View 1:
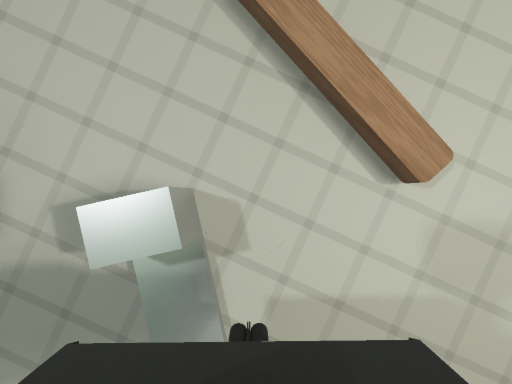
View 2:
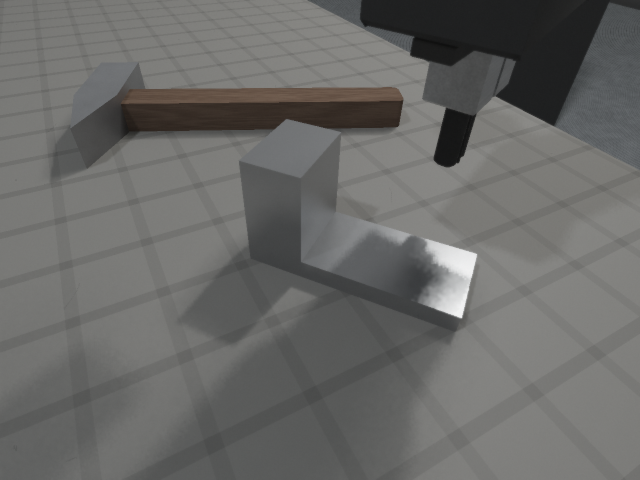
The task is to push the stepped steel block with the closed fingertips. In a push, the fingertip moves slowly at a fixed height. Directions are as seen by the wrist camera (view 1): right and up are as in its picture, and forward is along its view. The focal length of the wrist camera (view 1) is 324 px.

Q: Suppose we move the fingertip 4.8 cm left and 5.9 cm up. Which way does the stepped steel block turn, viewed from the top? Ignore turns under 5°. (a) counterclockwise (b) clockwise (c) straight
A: a

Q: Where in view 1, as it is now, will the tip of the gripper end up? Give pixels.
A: (150, 211)

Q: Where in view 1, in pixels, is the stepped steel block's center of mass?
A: (160, 249)

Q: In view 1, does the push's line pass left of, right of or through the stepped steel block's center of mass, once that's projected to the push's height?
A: Right of it
